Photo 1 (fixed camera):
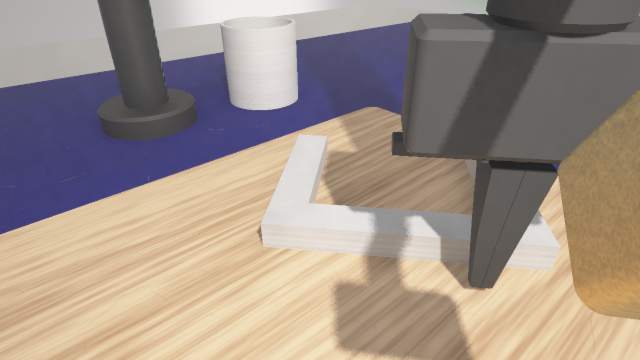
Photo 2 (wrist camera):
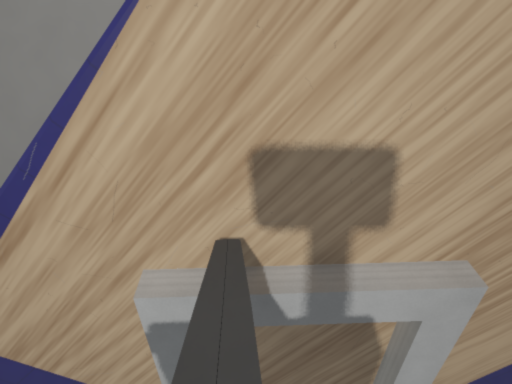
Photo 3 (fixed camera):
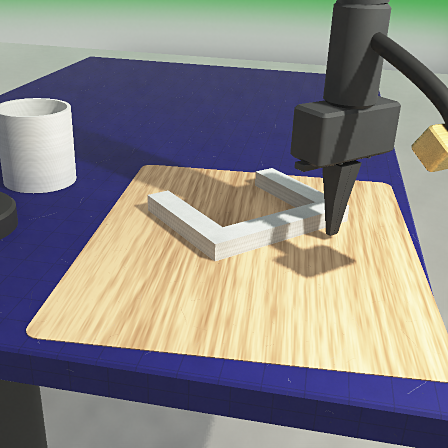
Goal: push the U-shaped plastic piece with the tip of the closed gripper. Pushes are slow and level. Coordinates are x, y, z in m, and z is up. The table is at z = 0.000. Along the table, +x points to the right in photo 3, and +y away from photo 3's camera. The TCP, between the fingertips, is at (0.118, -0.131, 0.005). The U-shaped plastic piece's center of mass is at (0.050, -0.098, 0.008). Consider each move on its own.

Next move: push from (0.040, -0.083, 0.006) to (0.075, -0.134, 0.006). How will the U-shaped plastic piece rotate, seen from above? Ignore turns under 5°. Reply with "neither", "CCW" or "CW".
neither

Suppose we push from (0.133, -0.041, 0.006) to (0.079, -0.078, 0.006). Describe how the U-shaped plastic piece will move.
It slides along with almost no turn.

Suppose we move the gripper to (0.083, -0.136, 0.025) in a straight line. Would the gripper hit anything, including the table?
No

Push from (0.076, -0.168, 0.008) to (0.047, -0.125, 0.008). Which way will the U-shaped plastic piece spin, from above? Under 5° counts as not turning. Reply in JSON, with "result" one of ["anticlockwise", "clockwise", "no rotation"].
{"result": "clockwise"}

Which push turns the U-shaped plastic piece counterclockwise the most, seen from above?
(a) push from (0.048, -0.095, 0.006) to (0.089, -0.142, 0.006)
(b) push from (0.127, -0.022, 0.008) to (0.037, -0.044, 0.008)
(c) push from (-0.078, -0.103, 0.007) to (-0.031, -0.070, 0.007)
(b)

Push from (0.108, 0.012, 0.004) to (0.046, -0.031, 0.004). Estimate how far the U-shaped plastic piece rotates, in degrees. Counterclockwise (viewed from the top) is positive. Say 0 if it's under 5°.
15

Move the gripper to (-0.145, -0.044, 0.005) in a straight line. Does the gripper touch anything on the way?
Yes

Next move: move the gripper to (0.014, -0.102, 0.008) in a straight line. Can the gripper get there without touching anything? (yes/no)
no

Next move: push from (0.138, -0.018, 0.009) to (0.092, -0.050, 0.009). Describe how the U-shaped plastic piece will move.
It slides along with almost no turn.

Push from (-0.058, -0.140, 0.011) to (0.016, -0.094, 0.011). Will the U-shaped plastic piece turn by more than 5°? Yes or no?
Yes

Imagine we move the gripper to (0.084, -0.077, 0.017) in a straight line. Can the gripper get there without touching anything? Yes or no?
No

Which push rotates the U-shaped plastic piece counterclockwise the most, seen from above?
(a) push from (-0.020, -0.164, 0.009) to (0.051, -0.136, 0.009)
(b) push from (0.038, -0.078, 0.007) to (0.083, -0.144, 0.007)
(a)
